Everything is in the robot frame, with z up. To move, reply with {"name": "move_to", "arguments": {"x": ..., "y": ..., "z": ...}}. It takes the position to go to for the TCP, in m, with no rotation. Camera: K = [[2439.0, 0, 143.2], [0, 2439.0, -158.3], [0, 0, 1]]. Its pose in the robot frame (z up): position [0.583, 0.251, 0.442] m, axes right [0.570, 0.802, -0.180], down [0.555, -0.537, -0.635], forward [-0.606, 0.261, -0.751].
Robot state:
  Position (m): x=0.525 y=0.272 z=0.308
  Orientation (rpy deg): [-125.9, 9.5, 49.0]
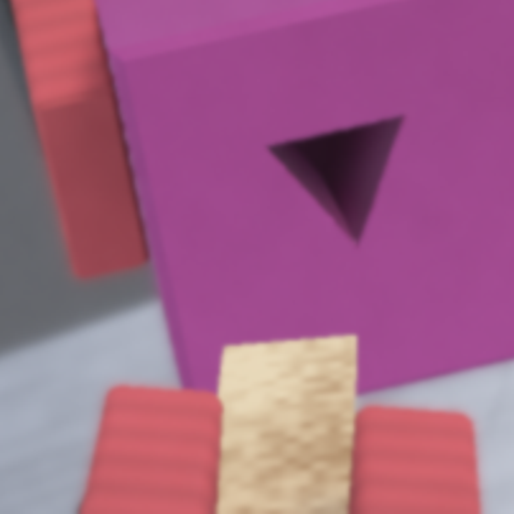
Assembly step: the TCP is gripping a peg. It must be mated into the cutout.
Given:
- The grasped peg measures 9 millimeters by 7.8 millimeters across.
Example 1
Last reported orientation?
[-125.9, 9.5, 49.0]
